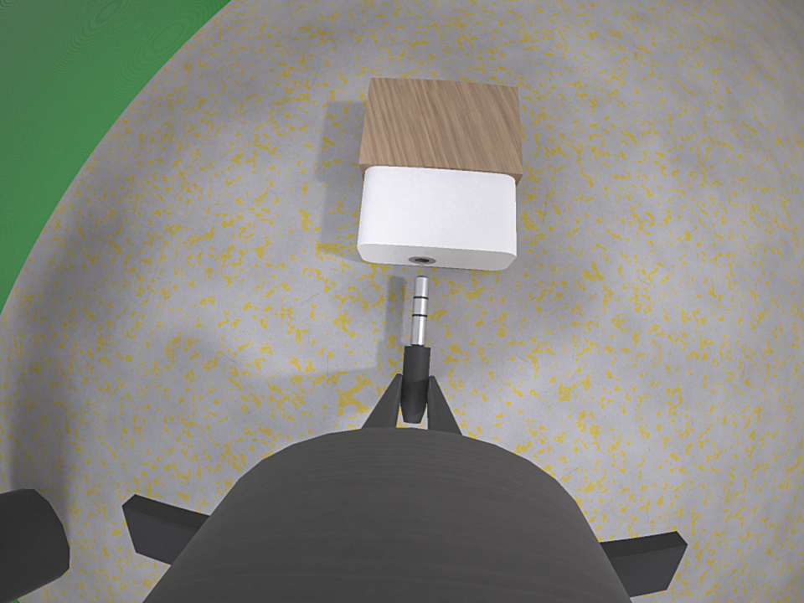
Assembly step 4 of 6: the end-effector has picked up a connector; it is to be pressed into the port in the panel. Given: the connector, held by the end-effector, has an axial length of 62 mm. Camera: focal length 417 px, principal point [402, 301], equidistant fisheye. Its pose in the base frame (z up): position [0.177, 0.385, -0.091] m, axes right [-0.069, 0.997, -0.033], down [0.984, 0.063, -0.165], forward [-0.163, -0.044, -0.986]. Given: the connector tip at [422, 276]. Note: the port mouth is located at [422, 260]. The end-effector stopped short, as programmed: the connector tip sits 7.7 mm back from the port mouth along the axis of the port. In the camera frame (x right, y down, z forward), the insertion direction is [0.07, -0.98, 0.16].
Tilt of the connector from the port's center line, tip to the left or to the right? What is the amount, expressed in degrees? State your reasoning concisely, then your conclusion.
Tip at [422, 276]
50 mm back along its center line: [414, 394]
If it were straight, that would be at [414, 394]
The difference has a component of 0.5 px to the left
At about 2.41 px/mm, that's 0.5 / 2.41 = 0.2 mm
Its back end leans asin(0.2 / 50) = 0° that way
Answer: 0°
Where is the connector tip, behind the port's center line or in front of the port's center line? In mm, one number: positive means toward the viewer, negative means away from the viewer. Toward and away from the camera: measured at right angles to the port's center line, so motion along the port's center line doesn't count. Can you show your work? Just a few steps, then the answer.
Tip at [422, 276], port at [422, 260]
Gap along the axis ≈ 7.7 mm
Pushed straight in, it lands at [423, 259]
Its miss has a component of 1.0 px toward the viewer
Scale that way ≈ 0.6 px/mm
Offset = 1.0 / 0.6 = 1.7 mm
Answer: 1.7
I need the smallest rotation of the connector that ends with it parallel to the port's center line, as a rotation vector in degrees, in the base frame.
[0, 0, 0]
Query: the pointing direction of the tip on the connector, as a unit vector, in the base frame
[-1.00, 0.00, 0.01]
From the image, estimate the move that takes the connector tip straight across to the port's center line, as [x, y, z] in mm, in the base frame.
[0.0, -0.5, -1.7]
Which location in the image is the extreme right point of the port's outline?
[429, 260]
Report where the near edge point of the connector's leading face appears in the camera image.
[422, 275]
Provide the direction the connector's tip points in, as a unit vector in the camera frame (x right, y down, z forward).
[0.07, -0.98, 0.16]
